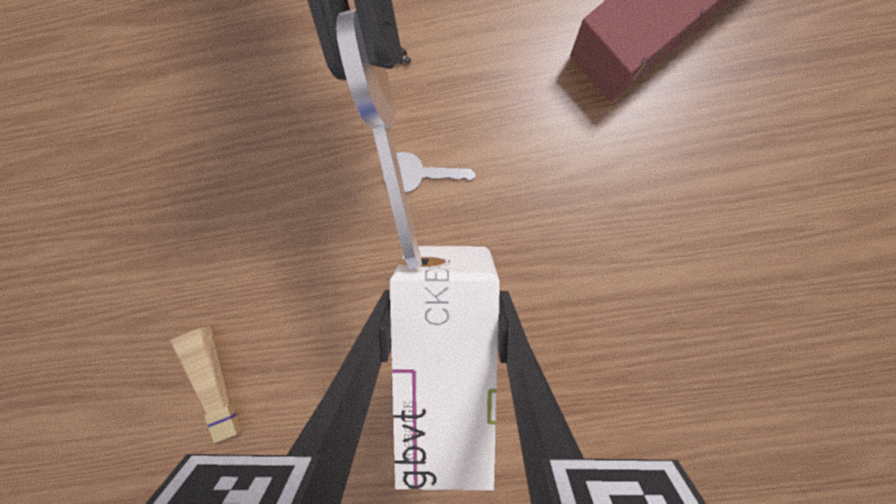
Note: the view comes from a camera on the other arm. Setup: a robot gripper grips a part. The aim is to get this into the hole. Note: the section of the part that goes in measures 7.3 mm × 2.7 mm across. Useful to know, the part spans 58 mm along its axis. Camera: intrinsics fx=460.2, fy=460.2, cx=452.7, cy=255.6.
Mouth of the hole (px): [422, 261]
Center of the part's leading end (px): [415, 266]
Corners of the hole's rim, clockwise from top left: [417, 258], [429, 258], [427, 265], [414, 265]
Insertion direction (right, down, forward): [0.00, 0.98, 0.21]
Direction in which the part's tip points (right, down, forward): [0.21, 0.96, 0.20]
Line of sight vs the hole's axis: 77 degrees
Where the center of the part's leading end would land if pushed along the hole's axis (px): [415, 273]
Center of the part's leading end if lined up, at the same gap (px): [422, 255]
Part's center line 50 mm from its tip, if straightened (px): [412, 47]
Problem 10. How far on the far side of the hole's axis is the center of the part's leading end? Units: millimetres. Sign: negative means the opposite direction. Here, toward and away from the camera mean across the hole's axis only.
-13.2
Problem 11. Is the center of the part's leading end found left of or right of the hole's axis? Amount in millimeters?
Left, 1.7 mm
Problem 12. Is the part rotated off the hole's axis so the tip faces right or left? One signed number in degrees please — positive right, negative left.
+13
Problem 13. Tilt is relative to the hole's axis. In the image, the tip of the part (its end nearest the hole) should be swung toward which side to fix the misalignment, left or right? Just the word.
left
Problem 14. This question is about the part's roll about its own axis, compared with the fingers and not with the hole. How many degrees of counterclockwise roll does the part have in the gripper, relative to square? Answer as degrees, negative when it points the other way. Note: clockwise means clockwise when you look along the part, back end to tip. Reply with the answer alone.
+15
